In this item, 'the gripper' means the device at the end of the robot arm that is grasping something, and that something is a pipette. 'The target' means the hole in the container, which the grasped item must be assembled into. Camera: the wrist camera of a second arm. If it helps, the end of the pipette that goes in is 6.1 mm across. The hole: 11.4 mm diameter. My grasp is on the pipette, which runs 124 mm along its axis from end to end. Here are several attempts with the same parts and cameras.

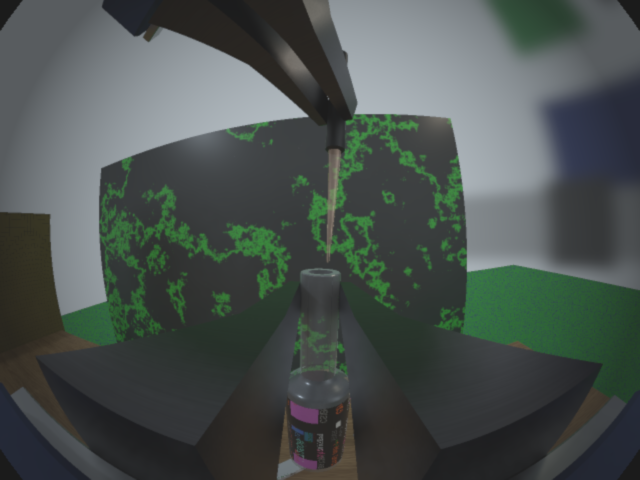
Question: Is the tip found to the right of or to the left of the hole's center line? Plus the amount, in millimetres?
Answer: Right, 3.1 mm
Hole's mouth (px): (320, 271)
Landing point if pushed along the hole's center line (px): (327, 272)
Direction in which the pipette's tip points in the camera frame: [-0.07, 1.00, -0.06]

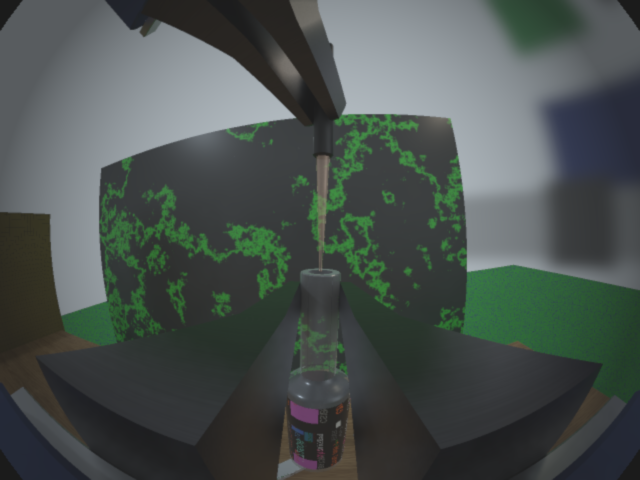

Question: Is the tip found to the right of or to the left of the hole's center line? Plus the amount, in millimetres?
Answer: 0.0 mm
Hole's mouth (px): (320, 271)
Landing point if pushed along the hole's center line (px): (320, 271)
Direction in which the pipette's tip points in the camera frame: [-0.02, 1.00, 0.05]

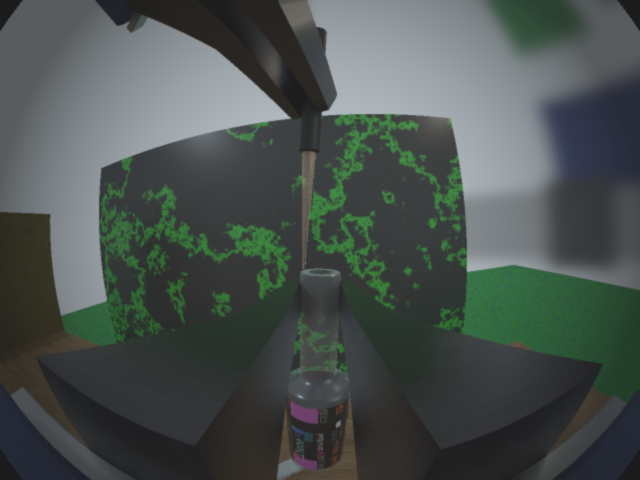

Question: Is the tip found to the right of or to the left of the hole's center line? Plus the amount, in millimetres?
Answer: Left, 7.9 mm
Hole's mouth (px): (320, 271)
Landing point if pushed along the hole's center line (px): (303, 271)
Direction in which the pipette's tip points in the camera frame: [-0.05, 0.99, 0.16]

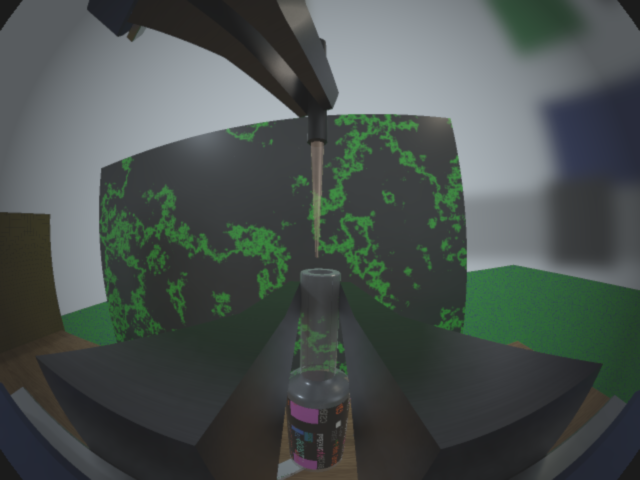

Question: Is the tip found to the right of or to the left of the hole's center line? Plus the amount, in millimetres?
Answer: Left, 1.8 mm
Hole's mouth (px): (320, 271)
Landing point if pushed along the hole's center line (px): (316, 272)
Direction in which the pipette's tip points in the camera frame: [0.00, 1.00, 0.00]

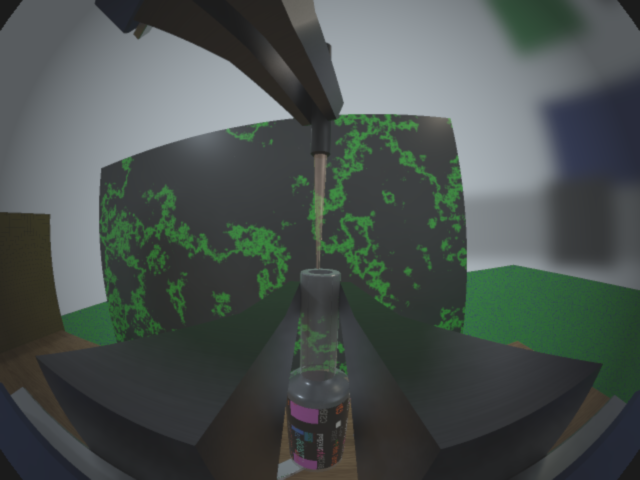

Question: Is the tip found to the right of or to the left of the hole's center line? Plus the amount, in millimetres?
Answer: Left, 1.3 mm
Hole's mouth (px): (320, 271)
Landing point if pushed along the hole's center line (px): (317, 271)
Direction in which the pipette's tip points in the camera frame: [-0.02, 1.00, 0.05]

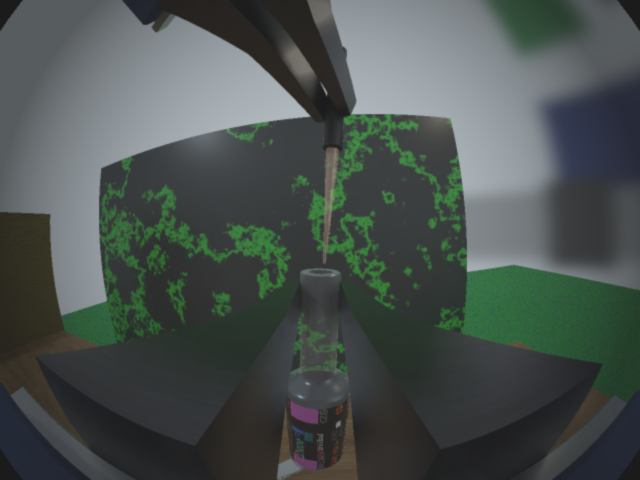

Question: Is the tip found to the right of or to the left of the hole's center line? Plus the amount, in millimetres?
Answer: Right, 1.6 mm
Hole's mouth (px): (320, 271)
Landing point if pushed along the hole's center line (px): (323, 273)
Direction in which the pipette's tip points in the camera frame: [-0.08, 1.00, -0.04]

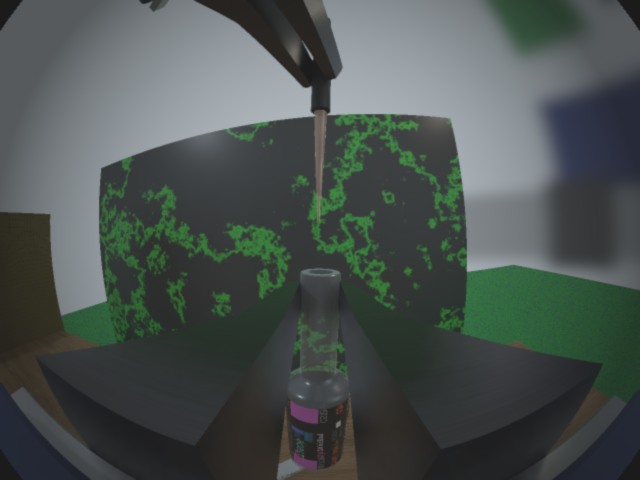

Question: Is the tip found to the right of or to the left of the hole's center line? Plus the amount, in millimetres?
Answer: Left, 1.5 mm
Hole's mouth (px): (320, 271)
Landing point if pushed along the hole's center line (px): (317, 272)
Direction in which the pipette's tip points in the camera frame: [-0.02, 1.00, 0.05]

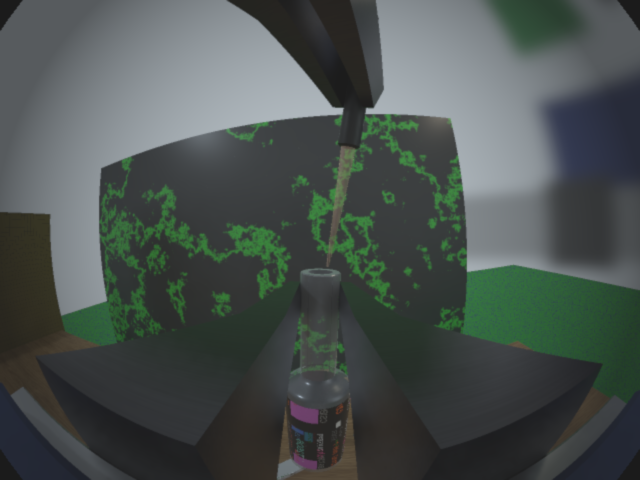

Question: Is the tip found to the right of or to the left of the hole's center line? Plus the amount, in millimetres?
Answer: Right, 3.1 mm
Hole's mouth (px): (320, 271)
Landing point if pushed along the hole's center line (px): (327, 272)
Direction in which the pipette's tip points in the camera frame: [-0.16, 0.95, 0.26]
